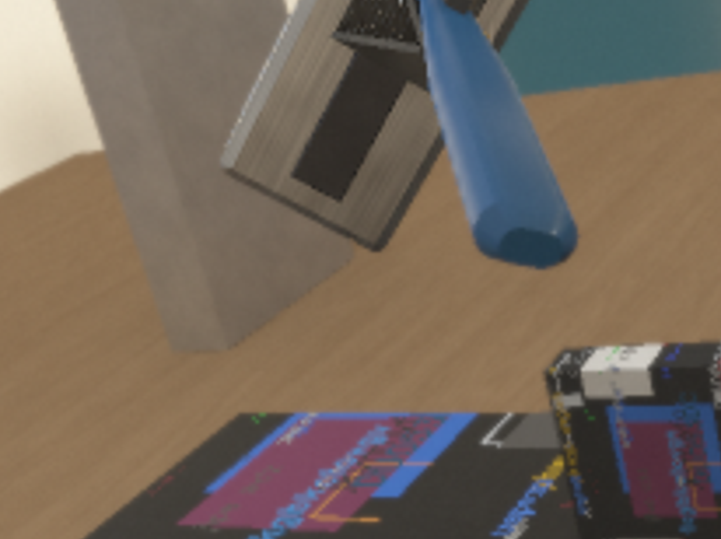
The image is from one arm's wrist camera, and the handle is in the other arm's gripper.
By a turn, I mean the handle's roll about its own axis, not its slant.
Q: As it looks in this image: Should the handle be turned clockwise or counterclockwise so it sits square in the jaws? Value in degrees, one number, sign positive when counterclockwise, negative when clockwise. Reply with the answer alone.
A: -14.9
